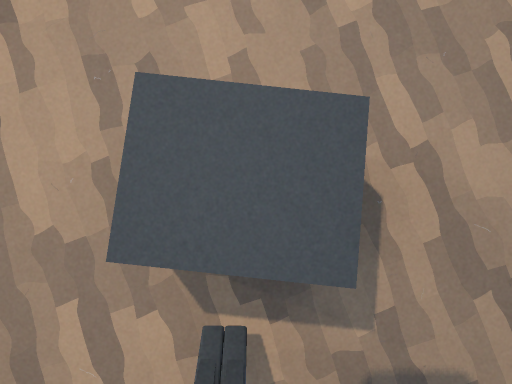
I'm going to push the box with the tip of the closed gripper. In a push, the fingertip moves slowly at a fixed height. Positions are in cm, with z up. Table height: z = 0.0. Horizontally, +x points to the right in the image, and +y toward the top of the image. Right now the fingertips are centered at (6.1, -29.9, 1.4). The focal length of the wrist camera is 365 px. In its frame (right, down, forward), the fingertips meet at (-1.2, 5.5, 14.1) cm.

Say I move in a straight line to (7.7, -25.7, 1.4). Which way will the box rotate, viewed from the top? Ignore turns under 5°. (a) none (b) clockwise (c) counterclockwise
c

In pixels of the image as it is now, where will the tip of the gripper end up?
(264, 222)

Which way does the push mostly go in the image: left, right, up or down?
up

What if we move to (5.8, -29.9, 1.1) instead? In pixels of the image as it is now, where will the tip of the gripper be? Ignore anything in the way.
(217, 330)

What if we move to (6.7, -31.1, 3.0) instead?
(239, 381)

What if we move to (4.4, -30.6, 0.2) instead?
(185, 341)
